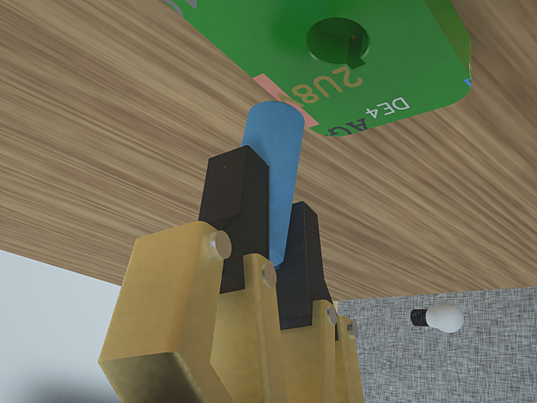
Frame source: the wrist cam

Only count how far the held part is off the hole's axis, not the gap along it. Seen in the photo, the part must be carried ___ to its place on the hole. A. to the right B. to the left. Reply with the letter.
A
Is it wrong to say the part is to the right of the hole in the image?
Yes
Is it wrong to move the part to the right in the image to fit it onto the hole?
No
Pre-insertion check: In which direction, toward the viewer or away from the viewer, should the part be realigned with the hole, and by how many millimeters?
Toward the viewer, 14.7 mm
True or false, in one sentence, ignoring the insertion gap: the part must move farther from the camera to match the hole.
False, it must not move farther from the camera.
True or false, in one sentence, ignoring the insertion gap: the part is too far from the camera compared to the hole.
True, it is too far from the camera.
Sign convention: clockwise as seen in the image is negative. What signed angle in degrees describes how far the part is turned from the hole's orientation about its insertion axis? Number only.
-11
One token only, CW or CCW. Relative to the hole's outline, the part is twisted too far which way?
CW
